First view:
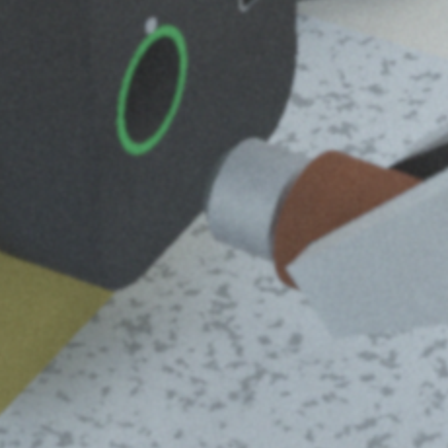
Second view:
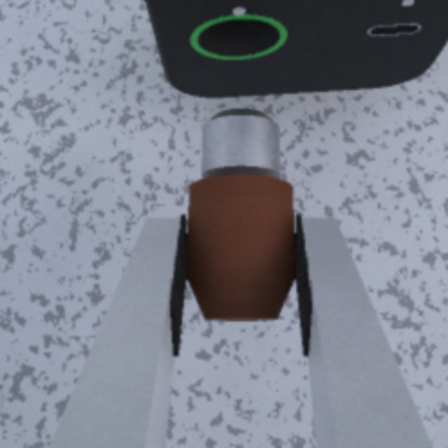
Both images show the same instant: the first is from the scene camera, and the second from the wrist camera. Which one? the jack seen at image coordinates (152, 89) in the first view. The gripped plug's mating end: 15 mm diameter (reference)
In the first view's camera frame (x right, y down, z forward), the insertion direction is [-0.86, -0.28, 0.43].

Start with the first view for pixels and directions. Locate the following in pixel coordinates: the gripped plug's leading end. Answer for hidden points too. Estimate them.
(224, 185)

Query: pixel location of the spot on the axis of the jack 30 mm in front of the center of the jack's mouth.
(348, 150)

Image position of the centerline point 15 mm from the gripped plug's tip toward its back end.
(318, 220)

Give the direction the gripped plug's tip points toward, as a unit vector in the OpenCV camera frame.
[-0.82, -0.31, 0.47]

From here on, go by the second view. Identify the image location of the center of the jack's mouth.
(238, 38)

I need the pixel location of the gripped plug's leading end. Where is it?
(241, 117)

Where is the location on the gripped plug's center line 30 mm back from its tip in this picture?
(241, 277)

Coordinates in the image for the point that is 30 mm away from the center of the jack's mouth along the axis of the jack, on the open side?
(250, 198)

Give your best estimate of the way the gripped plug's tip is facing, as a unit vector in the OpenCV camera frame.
[0.00, -0.92, 0.40]

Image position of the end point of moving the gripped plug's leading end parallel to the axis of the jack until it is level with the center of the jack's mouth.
(237, 65)

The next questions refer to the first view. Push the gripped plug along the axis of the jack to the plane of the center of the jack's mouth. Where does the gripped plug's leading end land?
(154, 162)

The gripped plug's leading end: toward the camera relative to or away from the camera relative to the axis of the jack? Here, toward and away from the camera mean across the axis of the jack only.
away
